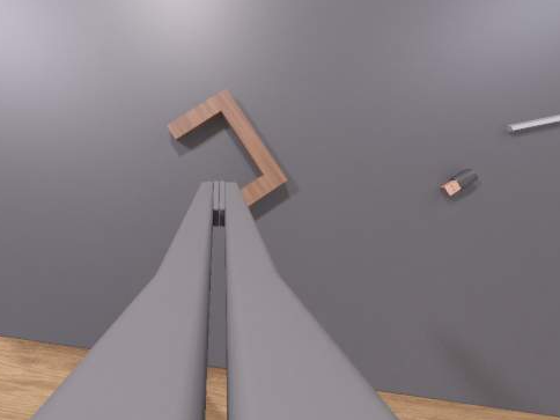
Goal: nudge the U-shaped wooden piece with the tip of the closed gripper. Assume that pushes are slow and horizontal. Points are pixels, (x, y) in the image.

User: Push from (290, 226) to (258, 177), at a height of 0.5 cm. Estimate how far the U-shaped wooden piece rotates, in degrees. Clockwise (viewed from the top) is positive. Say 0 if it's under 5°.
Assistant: 0
